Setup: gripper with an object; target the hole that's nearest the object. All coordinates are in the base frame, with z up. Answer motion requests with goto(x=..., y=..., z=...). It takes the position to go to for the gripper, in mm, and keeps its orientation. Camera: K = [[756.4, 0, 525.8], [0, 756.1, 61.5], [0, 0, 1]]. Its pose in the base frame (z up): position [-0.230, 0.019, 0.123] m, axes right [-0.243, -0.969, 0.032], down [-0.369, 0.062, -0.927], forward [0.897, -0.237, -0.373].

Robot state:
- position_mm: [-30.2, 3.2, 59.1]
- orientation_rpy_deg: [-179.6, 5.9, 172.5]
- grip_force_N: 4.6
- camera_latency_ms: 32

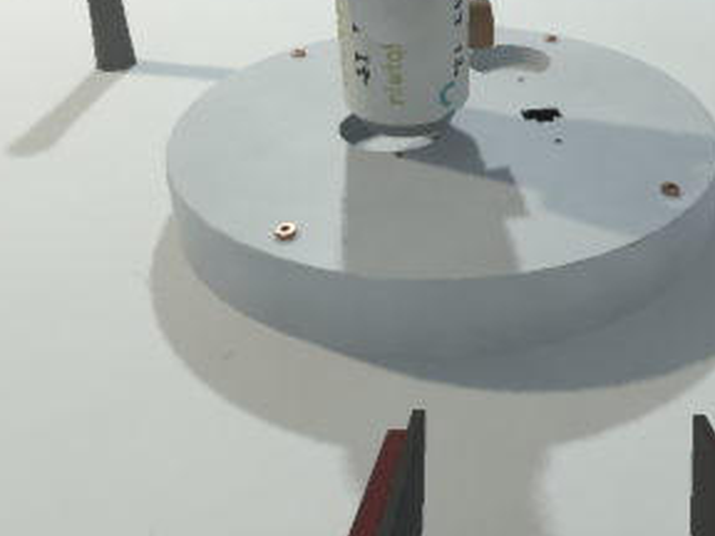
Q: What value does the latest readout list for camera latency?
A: 32 ms
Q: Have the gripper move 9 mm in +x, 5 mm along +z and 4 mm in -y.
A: goto(x=-21.2, y=-0.8, z=64.1)
